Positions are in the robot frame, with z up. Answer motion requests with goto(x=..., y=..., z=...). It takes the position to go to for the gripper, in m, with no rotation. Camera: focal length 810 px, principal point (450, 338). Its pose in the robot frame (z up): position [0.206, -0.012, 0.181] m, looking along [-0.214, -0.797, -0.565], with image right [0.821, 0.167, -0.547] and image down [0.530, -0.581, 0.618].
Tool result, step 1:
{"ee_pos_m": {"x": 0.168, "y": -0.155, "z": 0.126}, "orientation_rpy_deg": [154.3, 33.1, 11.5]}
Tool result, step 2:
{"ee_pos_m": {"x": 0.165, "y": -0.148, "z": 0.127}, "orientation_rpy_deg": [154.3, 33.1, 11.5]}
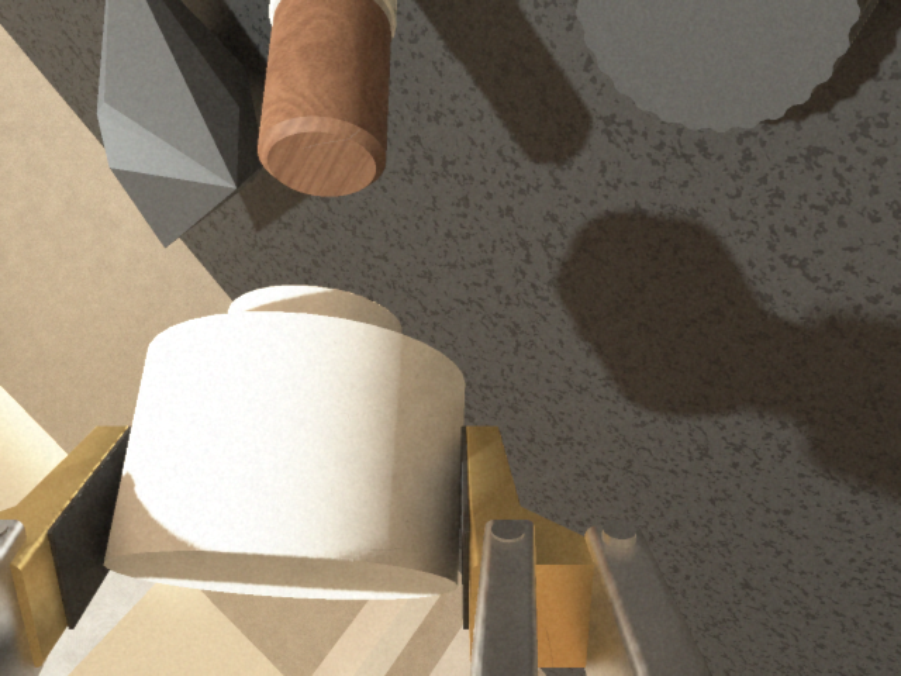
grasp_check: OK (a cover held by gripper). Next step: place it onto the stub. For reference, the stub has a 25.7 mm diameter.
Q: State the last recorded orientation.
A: [154.3, 33.1, 11.5]

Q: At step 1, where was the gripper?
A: {"x": 0.168, "y": -0.155, "z": 0.126}

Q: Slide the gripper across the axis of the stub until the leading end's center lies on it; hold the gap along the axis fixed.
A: goto(x=0.165, y=-0.142, z=0.129)
